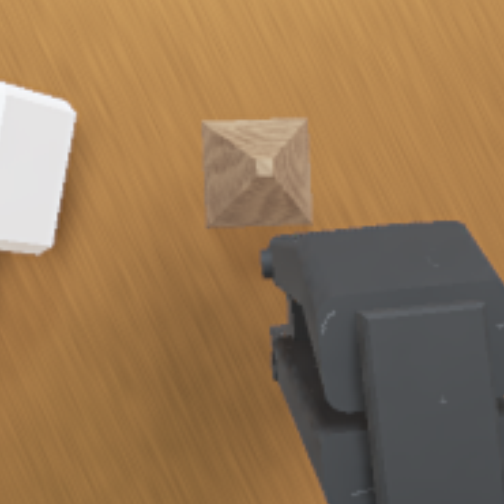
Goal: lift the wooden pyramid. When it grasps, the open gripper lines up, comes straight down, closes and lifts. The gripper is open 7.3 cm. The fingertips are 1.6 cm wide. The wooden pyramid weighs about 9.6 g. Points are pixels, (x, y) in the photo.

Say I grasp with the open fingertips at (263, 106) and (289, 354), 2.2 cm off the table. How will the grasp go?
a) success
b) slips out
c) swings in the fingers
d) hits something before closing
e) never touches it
a
